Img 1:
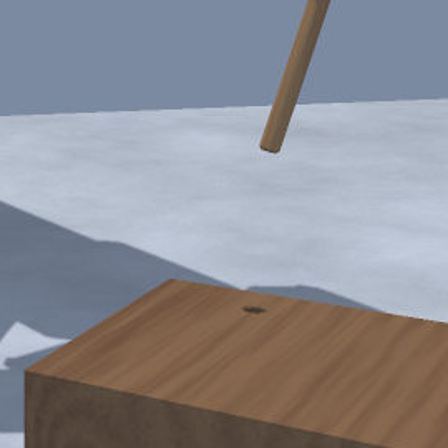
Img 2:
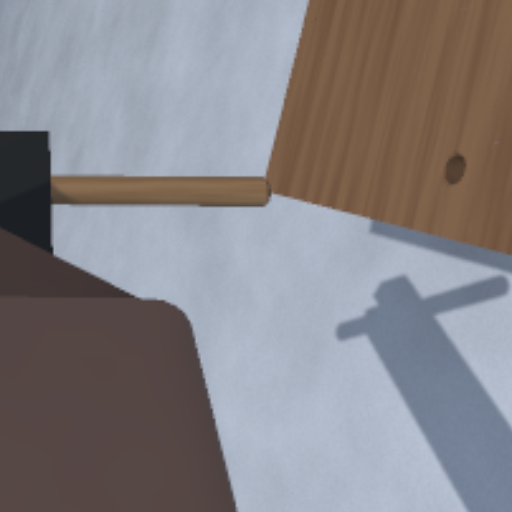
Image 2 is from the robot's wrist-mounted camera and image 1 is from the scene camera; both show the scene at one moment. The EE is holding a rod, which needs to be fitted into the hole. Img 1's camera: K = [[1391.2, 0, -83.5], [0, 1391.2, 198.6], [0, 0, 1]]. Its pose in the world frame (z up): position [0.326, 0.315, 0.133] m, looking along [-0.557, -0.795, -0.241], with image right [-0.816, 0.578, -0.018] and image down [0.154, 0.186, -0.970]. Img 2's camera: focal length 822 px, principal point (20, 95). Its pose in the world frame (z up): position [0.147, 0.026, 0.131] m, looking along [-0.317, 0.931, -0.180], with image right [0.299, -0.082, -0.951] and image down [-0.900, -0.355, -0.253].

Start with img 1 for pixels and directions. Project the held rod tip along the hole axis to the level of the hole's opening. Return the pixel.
(262, 293)

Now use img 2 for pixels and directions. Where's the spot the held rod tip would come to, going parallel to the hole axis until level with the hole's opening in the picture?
(447, 238)

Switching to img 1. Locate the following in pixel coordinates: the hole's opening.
(255, 308)

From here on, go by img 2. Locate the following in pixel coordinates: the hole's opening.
(452, 168)

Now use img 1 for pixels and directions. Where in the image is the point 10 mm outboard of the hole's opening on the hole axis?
(257, 261)

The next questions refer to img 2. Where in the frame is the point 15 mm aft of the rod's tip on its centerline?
(163, 191)

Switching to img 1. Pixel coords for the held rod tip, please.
(268, 151)

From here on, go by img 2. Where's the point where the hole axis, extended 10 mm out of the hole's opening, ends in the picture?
(396, 153)

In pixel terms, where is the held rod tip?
(267, 192)

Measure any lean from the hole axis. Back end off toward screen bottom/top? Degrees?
Toward screen bottom, 15°

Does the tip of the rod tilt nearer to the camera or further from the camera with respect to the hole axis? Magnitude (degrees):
11° nearer

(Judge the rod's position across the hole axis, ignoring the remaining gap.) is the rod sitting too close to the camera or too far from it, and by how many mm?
too close to the camera, 2.9 mm

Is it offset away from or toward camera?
Toward

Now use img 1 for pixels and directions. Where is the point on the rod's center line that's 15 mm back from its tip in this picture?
(292, 81)

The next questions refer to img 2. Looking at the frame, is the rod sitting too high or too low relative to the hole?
Too low

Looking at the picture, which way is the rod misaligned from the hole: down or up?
Down

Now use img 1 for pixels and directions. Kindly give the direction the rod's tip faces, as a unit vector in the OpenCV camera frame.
[-0.28, 0.95, 0.14]
